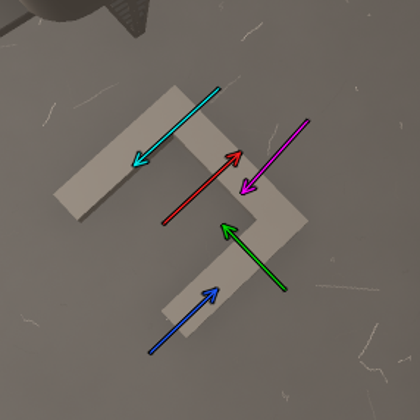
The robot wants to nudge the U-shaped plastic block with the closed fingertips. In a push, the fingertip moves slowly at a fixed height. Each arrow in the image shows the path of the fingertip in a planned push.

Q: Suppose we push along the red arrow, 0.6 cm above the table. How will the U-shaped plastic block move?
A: It slides along with almost no turn.
